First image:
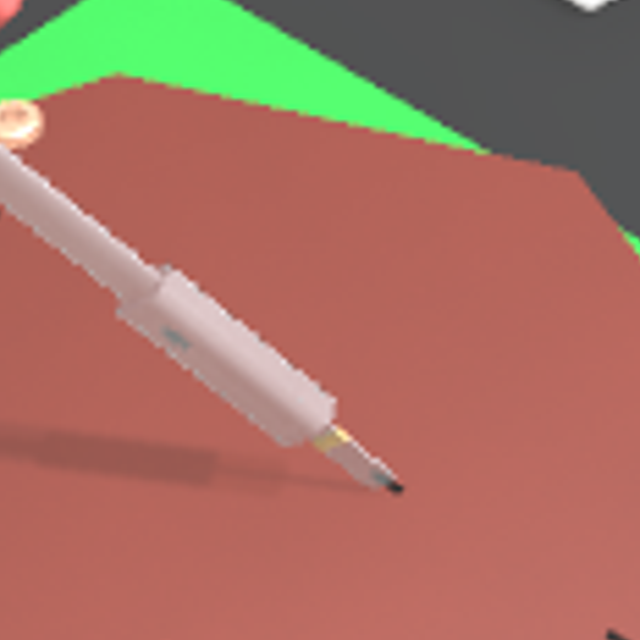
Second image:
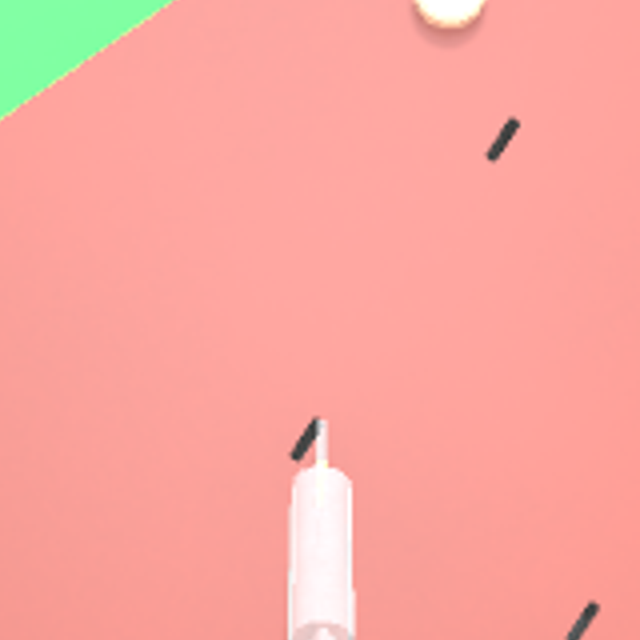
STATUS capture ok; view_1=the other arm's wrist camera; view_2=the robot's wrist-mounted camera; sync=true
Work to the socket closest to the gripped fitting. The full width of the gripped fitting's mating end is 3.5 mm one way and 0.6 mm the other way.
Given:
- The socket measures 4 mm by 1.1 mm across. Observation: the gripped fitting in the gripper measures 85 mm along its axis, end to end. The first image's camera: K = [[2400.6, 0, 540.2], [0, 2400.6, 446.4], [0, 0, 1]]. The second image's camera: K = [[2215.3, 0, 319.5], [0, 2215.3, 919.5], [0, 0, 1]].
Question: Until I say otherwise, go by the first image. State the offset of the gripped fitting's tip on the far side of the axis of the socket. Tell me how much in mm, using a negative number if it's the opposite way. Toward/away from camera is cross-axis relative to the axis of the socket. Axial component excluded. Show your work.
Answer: Tip at (383, 482), socket at (387, 482)
Gap along the axis ≈ 1.2 mm
Pushed straight in, it lands at (384, 491)
Its miss has a component of 8.4 px closer to the camera
Scale that way ≈ 8.01 px/mm
Offset = 8.4 / 8.01 = 1.0 mm
Answer: -1.0
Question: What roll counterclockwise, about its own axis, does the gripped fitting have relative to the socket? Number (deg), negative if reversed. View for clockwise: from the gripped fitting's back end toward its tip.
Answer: +28
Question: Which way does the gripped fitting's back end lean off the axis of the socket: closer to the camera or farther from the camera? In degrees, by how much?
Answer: 13° farther
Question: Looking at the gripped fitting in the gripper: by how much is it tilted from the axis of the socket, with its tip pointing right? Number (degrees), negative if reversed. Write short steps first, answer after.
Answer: Tip at (383, 482)
30 mm back along its center line: (149, 294)
If it were straight, that would be at (360, 254)
The difference has a component of 218.9 px left
At about 11.61 px/mm, that's 218.9 / 11.61 = 18.9 mm
Its back end leans asin(18.9 / 30) = 39° that way, so its tip points right
Answer: +39
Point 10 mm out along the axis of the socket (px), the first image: (380, 412)
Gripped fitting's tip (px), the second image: (320, 437)
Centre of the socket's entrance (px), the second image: (306, 439)
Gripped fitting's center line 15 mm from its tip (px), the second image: (320, 538)
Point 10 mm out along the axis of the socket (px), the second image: (307, 417)
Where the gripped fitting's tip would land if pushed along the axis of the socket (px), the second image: (320, 440)
